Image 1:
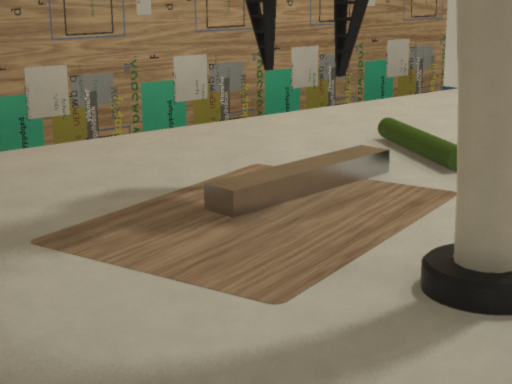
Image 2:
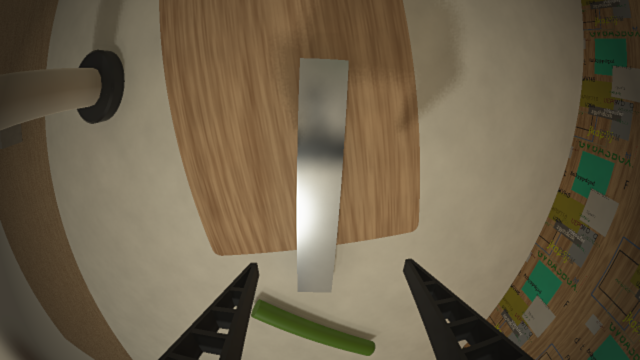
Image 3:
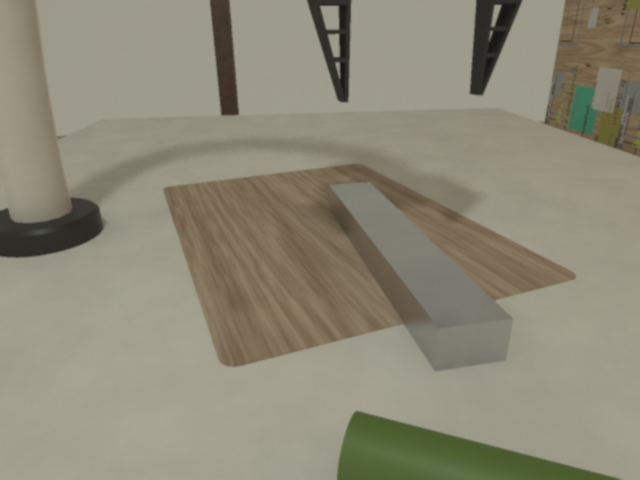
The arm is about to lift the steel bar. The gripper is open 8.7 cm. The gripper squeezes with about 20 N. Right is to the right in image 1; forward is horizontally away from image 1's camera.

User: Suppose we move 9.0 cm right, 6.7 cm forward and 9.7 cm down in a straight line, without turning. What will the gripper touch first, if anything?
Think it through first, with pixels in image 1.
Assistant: Path of the gripper's tip: [303, 72] to [379, 153]
Height above the table: 11.8 cm to 2.1 cm
Nothing is in the way.
Answer: Nothing
